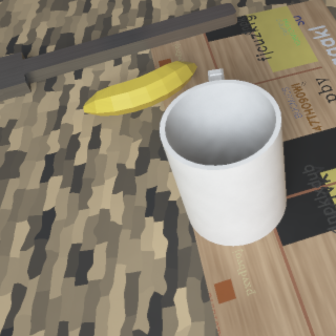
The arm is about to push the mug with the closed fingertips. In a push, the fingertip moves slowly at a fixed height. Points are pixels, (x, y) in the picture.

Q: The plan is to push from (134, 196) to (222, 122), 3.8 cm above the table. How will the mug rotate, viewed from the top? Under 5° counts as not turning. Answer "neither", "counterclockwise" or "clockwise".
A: clockwise
